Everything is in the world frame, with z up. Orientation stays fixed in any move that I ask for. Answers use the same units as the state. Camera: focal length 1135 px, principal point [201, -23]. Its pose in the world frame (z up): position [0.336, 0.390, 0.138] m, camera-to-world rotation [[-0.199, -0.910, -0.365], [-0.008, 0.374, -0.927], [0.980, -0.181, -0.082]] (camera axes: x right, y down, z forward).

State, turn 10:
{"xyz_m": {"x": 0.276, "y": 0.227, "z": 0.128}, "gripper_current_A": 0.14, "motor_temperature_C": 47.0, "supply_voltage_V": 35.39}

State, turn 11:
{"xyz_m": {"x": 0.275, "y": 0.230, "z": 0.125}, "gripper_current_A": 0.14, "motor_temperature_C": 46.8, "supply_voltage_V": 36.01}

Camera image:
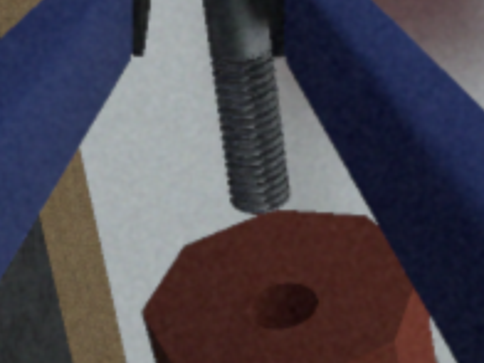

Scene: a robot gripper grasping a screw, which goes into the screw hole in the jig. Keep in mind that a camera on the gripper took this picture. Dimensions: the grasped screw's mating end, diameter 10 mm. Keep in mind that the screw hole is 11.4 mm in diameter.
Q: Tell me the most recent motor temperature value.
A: 46.8 C
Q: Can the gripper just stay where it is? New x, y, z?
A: {"x": 0.275, "y": 0.230, "z": 0.125}
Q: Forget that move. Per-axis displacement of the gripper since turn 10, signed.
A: {"x": -0.001, "y": 0.003, "z": -0.003}
